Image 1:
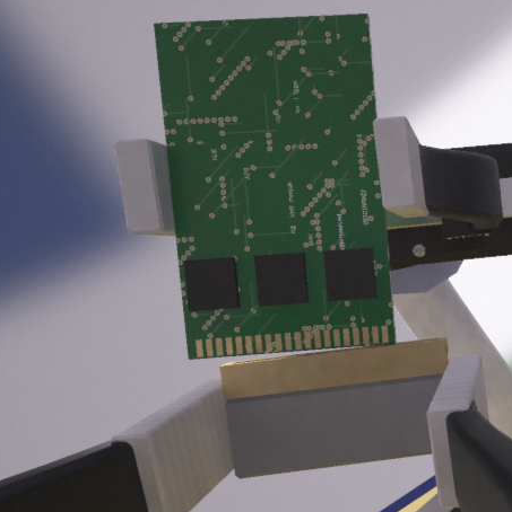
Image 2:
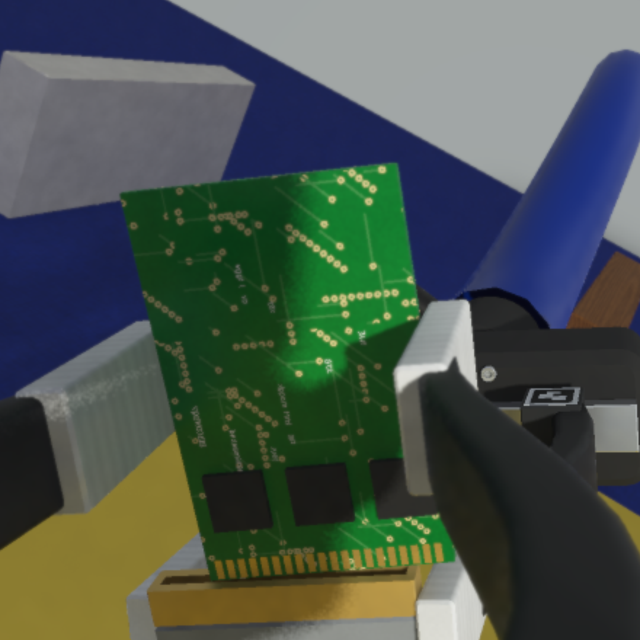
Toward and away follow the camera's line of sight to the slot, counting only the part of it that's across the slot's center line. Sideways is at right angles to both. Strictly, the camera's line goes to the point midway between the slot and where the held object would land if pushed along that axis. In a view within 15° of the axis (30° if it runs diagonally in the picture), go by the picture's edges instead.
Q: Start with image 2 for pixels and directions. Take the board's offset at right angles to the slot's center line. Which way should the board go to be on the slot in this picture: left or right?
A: left
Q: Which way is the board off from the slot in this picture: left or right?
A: right
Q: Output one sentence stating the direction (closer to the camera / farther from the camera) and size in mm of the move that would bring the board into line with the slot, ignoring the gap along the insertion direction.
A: Move it 3.6 mm farther from the camera.
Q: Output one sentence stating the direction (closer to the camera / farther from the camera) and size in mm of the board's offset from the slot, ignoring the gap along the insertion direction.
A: The board is 3.6 mm closer to the camera.
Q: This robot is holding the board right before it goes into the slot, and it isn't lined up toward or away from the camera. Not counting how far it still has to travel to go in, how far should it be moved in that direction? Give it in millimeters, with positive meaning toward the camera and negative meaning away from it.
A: -3.6 mm
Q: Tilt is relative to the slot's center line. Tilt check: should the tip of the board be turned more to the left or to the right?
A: left
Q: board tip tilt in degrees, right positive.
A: 2
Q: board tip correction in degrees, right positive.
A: -2
